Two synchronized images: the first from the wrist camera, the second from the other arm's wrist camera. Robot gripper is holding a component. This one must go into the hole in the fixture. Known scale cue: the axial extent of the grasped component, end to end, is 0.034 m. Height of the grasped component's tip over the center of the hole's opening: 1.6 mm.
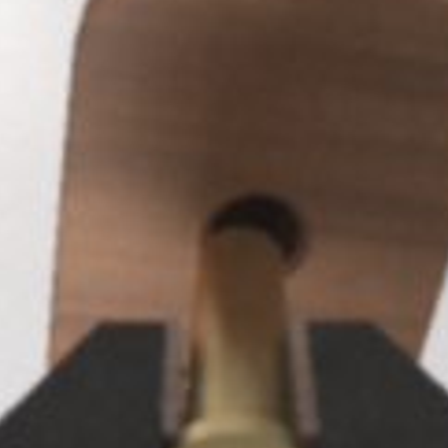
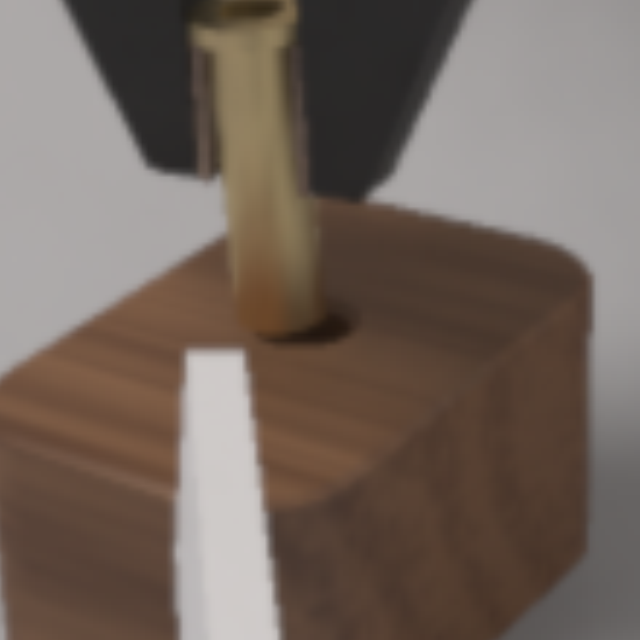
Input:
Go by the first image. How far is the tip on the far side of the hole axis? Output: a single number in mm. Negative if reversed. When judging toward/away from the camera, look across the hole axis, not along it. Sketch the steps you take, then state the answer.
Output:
The first image: tip at x=240, y=265, hole at x=255, y=240
The second image: tip at x=281, y=313, hole at x=304, y=321
Let g be the gap along the axis, d the offset away from the first image's camera, and s the offset to the right in the first image
s ≈ -1.8 mm
In the first image it looks 2.5 mm out along the axis: 0.5 g + 0.87 d + 0.01 s = 2.5
In the second image it looks 0.9 mm out along the axis: 0.89 g - 0.41 d - 0.17 s = 0.9
Solving: g = 1.6 mm, d = 2.0 mm
So: 2.0

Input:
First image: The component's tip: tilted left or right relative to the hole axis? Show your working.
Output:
Tip at x=240, y=265
20 mm back along its center line: x=238, y=384
If it were straight, that would be at x=246, y=380
The difference has a component of 8.1 px left
At about 11.1 px/mm, that's 8.1 / 11.1 = 0.7 mm
Its tail end leans asin(0.7 / 20) = 2° that way, so its tip points right
So: Right

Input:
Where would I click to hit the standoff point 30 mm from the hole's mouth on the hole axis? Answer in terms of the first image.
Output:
x=269, y=422

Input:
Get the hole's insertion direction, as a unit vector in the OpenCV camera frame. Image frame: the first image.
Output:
[0.00, -0.56, 0.83]

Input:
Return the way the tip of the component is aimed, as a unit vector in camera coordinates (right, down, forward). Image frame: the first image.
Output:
[0.03, -0.58, 0.82]

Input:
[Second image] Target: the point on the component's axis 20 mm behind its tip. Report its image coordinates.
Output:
x=263, y=136

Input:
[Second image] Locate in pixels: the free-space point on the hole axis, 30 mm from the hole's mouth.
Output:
x=292, y=51

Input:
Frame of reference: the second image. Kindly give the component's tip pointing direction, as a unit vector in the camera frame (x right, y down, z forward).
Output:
[0.12, 0.87, 0.47]

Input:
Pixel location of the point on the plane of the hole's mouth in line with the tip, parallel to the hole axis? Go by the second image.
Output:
x=281, y=327

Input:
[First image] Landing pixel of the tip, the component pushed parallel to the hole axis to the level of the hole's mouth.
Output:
x=239, y=257
